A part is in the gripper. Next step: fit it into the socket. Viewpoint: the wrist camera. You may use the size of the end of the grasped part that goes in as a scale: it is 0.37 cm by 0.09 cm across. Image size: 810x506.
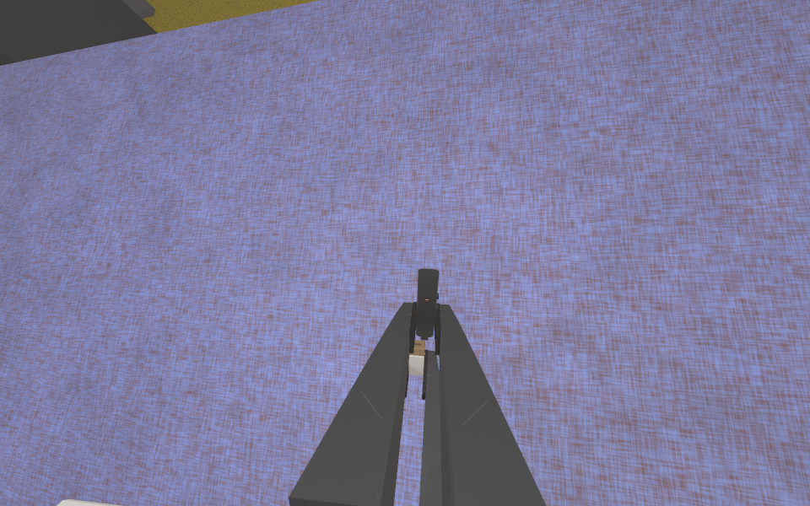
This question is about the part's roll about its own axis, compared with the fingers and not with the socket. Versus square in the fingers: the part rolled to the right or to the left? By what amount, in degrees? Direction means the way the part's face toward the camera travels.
Can't tell exactly from this view: probably between 15° left and 22° right. A closer look or another angle would help.

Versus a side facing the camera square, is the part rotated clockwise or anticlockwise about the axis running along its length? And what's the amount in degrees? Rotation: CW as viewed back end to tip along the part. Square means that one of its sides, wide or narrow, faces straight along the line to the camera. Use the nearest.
Unclear from this view: probably between 13° clockwise and 24° anticlockwise. A closer look or another angle would help.

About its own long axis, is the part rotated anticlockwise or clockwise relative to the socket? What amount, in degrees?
Unclear from this view: probably between 5° clockwise and 33° anticlockwise. A closer look or another angle would help.

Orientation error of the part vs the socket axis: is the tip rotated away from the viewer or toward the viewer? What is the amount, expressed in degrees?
1° away

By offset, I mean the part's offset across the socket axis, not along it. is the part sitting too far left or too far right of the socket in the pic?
too far right

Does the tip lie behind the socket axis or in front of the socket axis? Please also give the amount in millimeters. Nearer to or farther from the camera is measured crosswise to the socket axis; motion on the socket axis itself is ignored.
0.3 mm behind

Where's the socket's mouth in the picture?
(417,343)

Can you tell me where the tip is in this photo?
(424,339)

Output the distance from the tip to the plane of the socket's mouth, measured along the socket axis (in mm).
3.2

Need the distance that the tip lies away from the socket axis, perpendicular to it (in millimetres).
3.5
